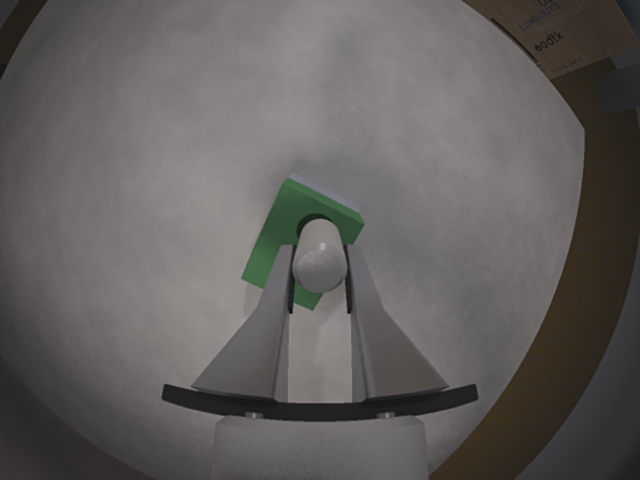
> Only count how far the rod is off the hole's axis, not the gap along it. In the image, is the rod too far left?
No

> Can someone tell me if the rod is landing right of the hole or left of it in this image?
It's landing right of it.

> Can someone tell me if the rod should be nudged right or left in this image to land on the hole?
It should be nudged left.

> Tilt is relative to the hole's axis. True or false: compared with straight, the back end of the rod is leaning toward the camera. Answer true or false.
true

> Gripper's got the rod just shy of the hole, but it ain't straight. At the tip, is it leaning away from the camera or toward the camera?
Away
